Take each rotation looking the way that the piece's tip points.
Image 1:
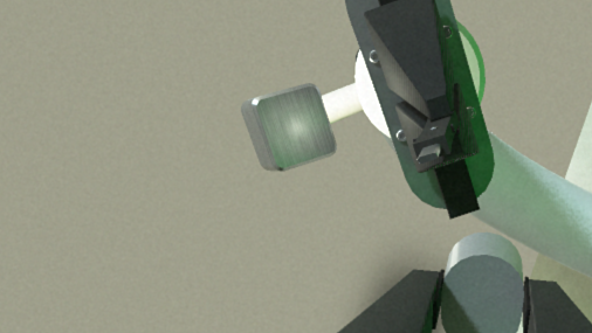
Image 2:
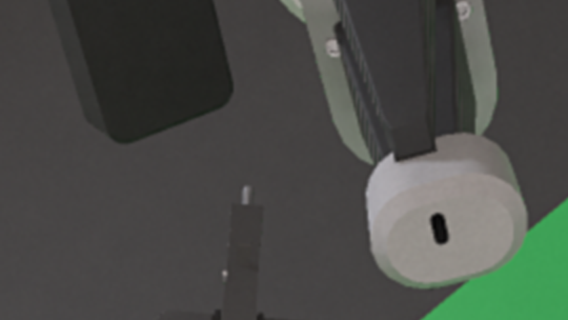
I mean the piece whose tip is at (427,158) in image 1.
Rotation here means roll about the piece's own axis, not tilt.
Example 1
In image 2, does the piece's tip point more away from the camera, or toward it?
Away
